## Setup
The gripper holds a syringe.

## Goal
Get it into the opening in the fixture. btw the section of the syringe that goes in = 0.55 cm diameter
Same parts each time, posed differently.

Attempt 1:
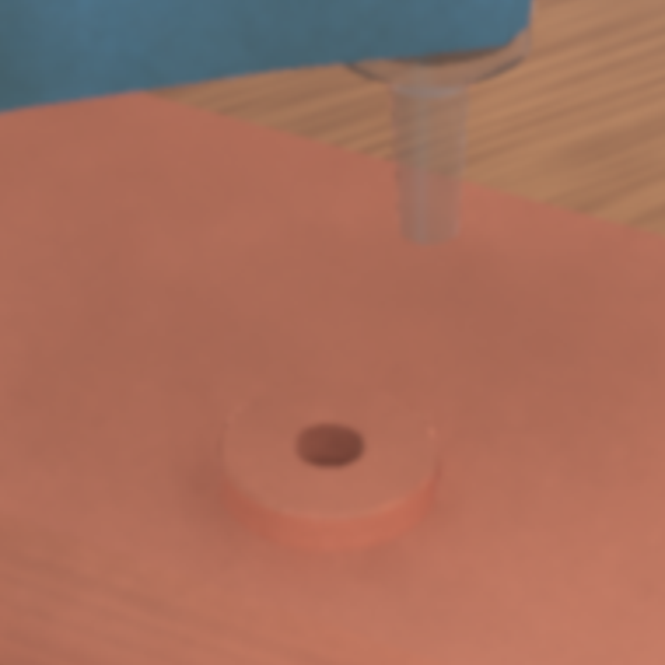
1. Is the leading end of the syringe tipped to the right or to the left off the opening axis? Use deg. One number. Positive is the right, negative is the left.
+2.5
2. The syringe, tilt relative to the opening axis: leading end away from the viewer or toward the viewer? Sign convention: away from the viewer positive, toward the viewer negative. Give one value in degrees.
-0.1
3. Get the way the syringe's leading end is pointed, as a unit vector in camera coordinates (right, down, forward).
[-0.02, 0.77, 0.63]

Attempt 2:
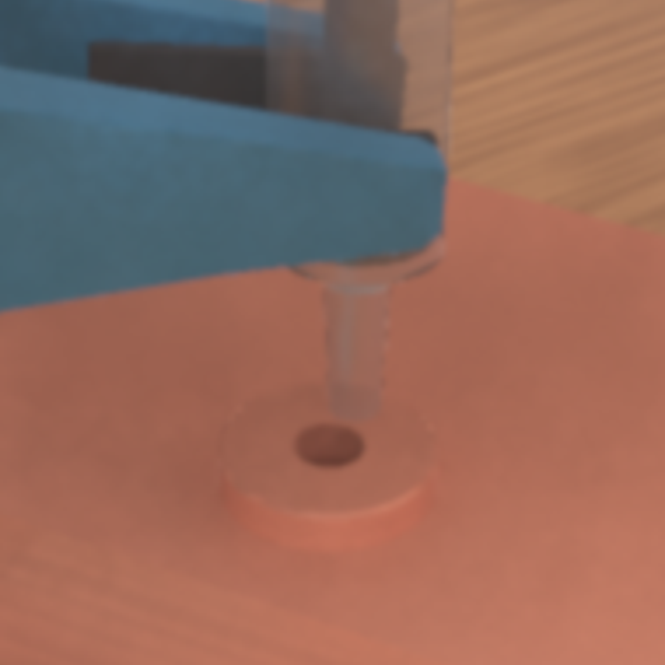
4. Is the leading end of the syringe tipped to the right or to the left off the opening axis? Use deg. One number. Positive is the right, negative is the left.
+0.7
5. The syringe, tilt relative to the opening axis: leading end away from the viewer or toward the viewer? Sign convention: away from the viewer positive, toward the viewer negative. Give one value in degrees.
-6.0
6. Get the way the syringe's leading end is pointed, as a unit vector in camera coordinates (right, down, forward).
[-0.05, 0.83, 0.55]

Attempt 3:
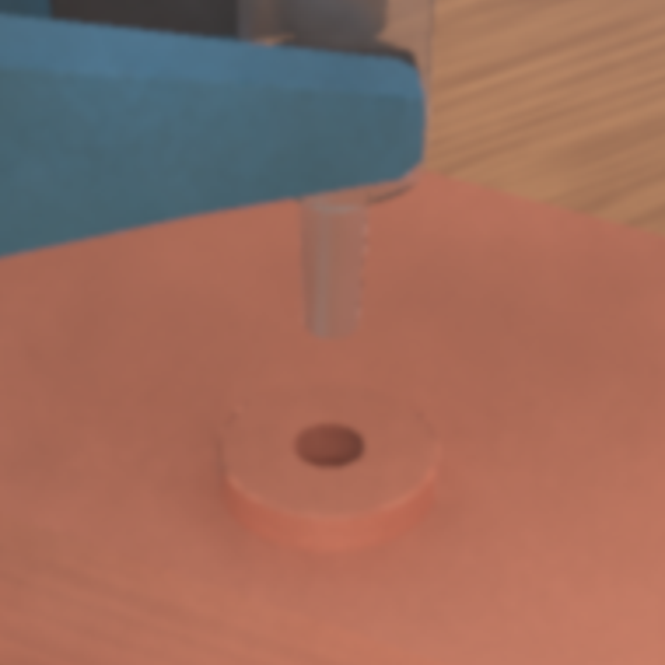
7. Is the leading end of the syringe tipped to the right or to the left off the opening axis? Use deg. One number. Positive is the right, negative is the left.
0.0
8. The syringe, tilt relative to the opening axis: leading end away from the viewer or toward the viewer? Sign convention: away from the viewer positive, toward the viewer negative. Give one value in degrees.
0.0
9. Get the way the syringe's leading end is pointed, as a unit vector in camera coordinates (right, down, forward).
[-0.06, 0.77, 0.63]

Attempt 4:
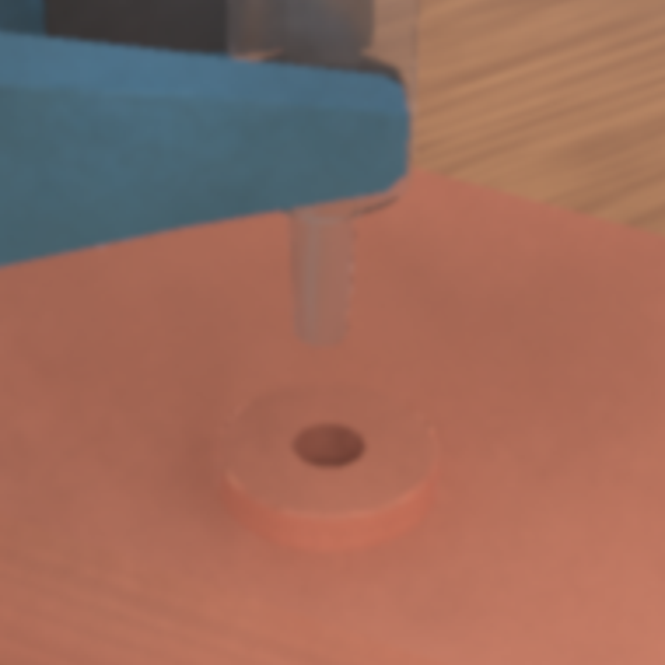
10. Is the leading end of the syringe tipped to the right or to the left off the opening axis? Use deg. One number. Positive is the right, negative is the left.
+0.2
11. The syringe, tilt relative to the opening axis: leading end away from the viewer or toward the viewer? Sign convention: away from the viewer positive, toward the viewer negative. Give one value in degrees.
+0.1
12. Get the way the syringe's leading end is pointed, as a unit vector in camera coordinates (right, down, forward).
[-0.06, 0.77, 0.63]

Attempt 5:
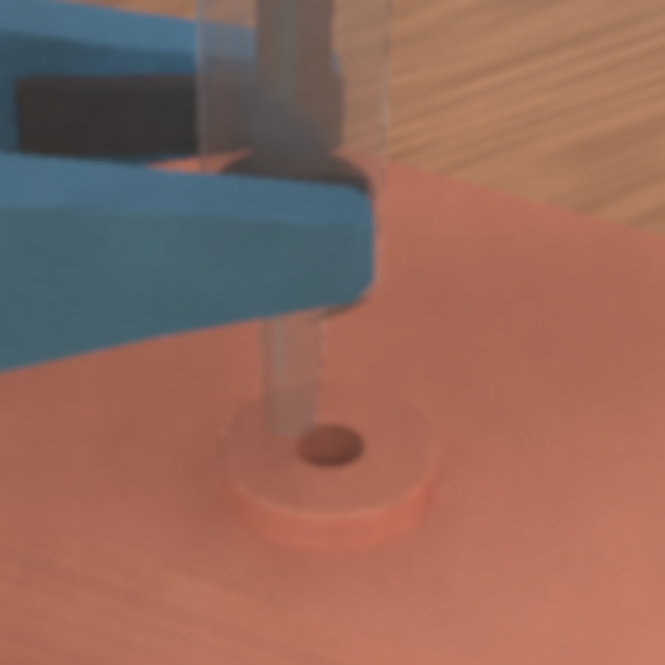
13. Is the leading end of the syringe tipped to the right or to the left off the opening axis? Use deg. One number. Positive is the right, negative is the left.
-0.1
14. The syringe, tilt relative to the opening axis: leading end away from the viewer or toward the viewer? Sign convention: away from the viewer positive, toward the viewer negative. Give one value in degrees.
+0.9
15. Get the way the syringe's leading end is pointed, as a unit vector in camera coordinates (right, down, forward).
[-0.07, 0.76, 0.64]

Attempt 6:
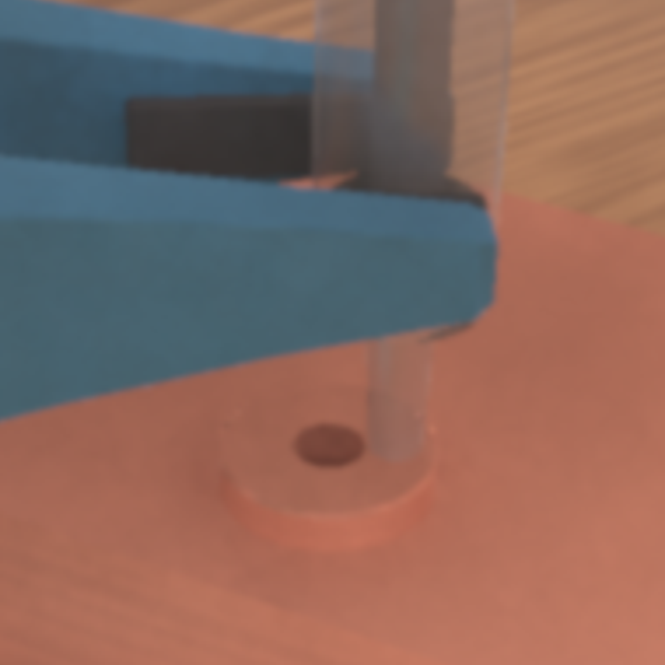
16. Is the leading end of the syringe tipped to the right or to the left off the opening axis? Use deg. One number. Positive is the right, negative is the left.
0.0
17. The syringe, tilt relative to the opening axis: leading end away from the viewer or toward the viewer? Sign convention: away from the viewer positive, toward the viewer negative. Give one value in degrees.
0.0
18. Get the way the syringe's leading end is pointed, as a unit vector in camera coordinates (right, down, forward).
[-0.06, 0.77, 0.63]

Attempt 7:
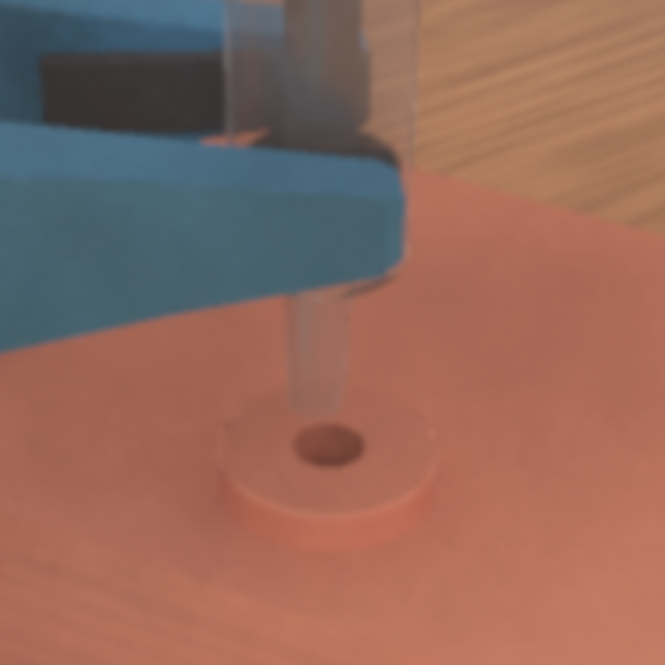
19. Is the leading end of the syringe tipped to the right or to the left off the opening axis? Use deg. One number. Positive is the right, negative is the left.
-0.1
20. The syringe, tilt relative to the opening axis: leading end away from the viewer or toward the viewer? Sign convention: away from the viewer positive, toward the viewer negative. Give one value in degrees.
+1.0
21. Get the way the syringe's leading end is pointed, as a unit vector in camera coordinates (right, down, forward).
[-0.07, 0.76, 0.65]
